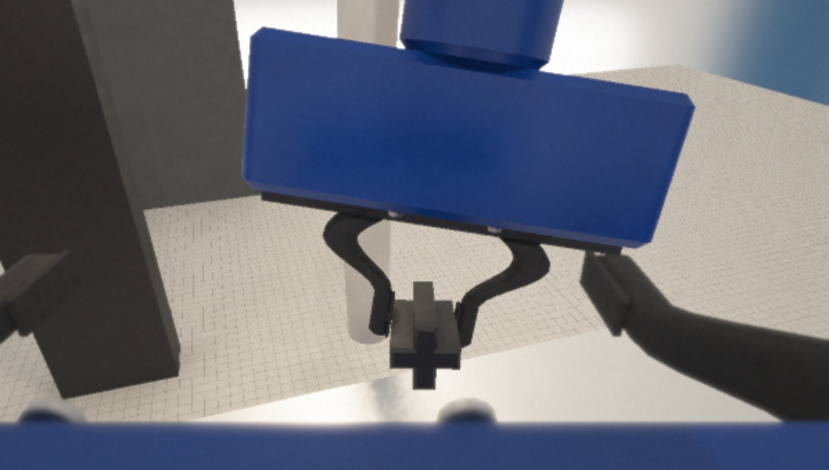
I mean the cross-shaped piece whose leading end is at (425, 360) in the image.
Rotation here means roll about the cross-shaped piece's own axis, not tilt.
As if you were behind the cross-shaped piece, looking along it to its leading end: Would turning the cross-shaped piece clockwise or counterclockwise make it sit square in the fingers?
counterclockwise
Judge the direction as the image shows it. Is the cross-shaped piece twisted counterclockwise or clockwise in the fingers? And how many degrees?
counterclockwise, 9°
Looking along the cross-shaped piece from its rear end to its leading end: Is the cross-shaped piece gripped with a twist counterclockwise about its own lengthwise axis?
no
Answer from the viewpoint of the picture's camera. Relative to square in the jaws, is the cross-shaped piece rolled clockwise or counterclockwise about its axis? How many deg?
counterclockwise, 9°
